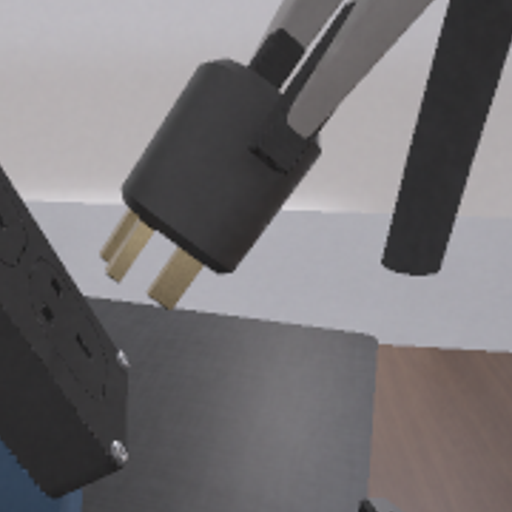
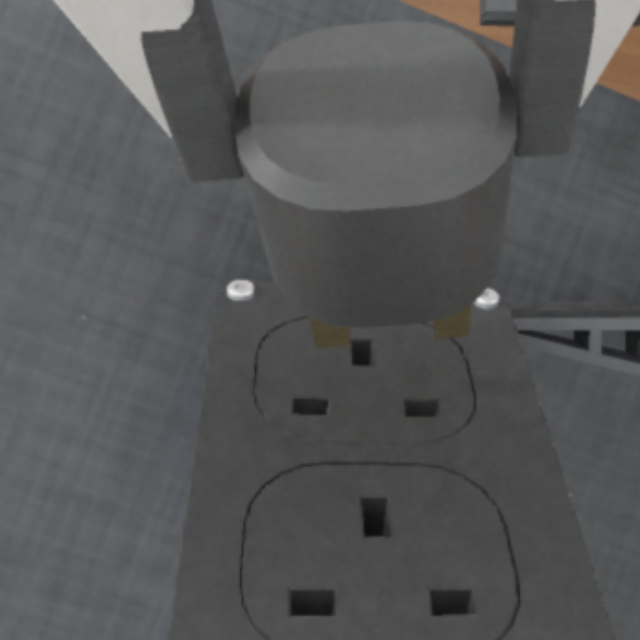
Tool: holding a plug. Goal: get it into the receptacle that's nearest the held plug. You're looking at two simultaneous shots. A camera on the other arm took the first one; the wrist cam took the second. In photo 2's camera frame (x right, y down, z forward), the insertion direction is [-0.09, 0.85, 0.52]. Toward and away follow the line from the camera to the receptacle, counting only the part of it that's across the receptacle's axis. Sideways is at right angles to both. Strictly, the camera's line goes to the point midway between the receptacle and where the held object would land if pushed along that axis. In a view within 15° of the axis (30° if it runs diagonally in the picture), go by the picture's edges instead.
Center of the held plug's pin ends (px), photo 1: [136, 287]
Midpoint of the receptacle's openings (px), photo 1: [71, 327]
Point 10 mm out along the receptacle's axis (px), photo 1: [100, 311]
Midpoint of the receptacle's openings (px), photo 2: [364, 374]
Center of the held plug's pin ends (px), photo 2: [388, 289]
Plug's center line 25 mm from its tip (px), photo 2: [382, 215]
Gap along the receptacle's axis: 22.8 mm
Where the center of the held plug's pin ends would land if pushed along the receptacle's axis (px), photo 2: [378, 380]
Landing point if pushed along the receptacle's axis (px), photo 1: [67, 326]

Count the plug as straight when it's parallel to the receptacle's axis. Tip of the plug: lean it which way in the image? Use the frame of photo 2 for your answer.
Left

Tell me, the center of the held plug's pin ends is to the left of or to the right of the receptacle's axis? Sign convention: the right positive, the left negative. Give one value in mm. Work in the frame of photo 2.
2.9

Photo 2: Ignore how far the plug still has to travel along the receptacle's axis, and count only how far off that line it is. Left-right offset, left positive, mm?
-2.9 mm

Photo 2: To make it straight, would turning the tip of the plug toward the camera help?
Yes

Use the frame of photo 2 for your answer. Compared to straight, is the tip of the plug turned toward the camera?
No

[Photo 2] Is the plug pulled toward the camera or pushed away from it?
pulled

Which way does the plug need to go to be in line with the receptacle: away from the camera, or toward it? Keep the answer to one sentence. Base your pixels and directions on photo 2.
It needs to go away from the camera.

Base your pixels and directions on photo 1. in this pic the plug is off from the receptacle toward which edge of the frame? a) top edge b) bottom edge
a

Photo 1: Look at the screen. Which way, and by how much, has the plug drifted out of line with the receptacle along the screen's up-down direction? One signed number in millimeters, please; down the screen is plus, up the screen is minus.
-0.9 mm
